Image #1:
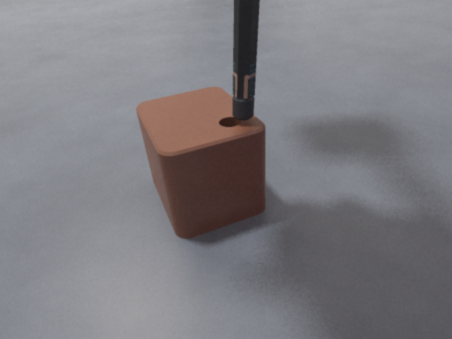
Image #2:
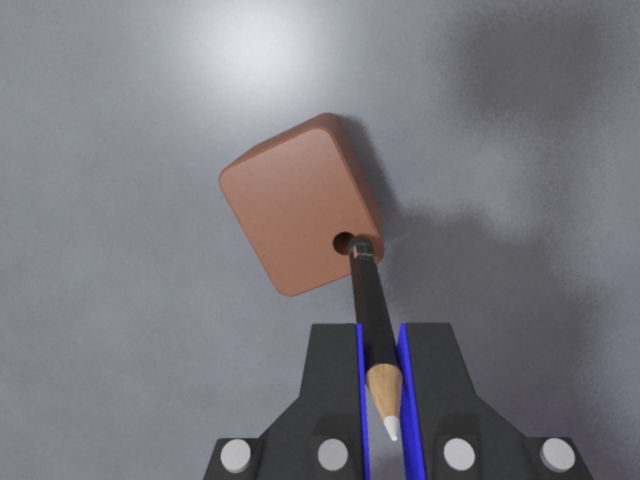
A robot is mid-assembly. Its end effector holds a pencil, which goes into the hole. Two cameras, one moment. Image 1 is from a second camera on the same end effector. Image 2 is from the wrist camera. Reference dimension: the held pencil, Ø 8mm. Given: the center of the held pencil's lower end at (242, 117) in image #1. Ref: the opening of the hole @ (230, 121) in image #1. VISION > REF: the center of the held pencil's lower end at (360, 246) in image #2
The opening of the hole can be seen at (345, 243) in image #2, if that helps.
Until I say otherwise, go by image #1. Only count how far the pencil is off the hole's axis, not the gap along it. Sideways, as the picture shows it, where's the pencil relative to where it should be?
Too far right
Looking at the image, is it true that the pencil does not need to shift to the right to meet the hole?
Yes
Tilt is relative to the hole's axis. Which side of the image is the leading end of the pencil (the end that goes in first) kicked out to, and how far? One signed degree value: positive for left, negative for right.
4°
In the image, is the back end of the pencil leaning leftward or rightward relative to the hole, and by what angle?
Rightward, 4°
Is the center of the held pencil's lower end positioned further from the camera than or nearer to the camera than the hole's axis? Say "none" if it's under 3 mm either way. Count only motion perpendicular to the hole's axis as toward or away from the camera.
none
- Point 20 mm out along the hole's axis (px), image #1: (226, 69)
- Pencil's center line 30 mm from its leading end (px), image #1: (245, 32)
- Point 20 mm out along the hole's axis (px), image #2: (342, 268)
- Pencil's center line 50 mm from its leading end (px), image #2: (373, 320)
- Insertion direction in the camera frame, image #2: [0.09, -0.35, 0.93]
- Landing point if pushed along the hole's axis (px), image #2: (360, 244)
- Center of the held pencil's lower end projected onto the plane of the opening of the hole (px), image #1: (243, 121)
